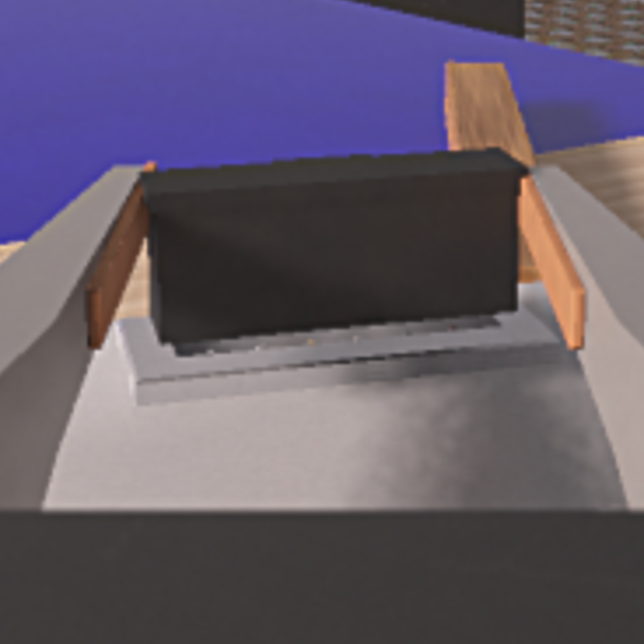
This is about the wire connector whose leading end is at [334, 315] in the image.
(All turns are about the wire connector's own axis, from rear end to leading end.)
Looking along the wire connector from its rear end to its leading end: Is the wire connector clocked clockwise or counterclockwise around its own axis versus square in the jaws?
counterclockwise
